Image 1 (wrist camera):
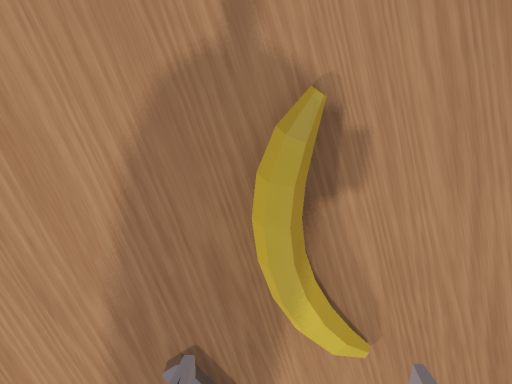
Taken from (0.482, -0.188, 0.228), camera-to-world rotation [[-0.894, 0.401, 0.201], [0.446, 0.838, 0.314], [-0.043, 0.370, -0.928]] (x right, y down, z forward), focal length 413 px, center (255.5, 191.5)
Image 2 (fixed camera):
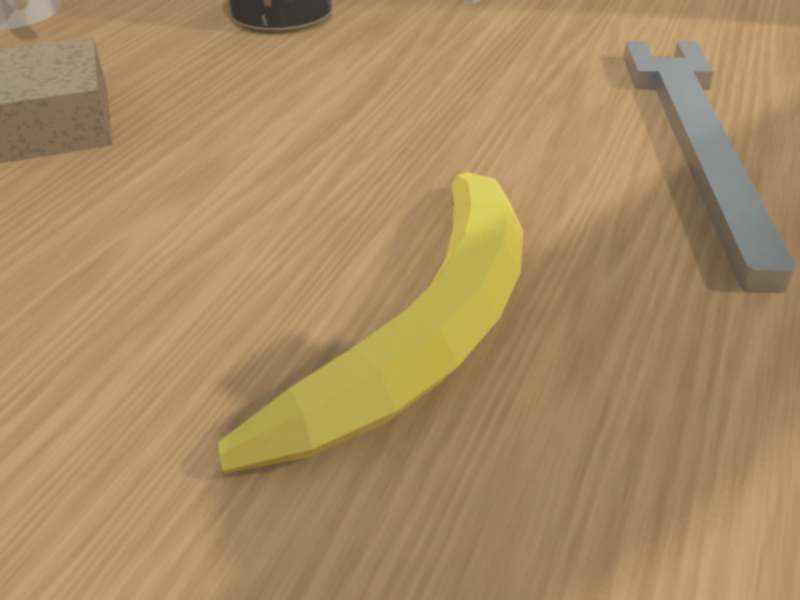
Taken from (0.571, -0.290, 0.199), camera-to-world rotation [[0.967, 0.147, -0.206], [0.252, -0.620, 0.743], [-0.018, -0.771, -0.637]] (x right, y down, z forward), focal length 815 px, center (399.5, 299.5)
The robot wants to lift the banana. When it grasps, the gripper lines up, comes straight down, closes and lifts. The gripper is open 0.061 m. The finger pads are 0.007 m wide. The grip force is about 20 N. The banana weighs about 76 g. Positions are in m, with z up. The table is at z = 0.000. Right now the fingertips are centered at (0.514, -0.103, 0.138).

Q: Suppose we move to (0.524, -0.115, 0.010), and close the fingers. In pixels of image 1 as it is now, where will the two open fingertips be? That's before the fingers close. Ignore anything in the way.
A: (210, 185) and (317, 188)

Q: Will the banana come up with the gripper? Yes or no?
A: Yes

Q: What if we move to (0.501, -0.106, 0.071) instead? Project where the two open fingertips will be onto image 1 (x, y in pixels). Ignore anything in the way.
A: (245, 232) and (389, 236)

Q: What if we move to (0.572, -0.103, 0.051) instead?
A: (126, 271) and (245, 275)

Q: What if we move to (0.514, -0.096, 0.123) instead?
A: (214, 346) and (404, 353)
